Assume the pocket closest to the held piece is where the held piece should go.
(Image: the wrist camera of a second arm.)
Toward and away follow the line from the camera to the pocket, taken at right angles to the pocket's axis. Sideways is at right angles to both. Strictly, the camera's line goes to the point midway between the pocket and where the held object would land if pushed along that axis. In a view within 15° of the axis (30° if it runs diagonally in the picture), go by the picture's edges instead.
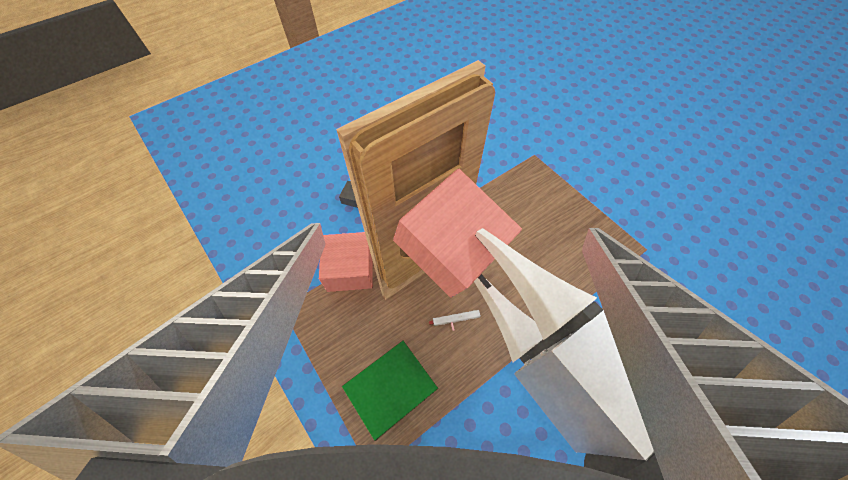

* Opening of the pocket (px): (430, 165)
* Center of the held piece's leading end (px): (424, 205)
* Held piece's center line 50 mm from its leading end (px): (472, 252)
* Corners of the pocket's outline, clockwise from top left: (392, 163), (466, 122), (460, 166), (396, 204)
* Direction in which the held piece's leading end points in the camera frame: [-0.71, -0.70, 0.09]
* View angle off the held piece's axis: 81 degrees
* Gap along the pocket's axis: 19 mm
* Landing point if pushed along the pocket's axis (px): (409, 188)
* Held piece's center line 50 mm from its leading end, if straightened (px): (468, 252)

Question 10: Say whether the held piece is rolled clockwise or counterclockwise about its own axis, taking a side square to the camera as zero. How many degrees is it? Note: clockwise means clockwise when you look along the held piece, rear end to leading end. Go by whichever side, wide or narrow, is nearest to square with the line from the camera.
Clockwise, 25 degrees

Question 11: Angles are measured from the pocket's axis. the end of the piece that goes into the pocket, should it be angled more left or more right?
right

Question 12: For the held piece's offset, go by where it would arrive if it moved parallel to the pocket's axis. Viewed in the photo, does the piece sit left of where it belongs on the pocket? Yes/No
Yes

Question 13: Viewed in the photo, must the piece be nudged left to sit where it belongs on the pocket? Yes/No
No

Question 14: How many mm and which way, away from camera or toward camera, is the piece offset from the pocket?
2 mm away from the camera.

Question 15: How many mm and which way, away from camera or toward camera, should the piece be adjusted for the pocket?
2 mm toward the camera.

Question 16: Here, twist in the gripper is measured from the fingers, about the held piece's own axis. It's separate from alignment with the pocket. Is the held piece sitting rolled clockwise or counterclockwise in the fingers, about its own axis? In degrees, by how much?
Counterclockwise, 2 degrees

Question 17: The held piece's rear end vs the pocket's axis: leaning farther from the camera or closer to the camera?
Farther

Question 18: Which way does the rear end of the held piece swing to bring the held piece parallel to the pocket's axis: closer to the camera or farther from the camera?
Closer
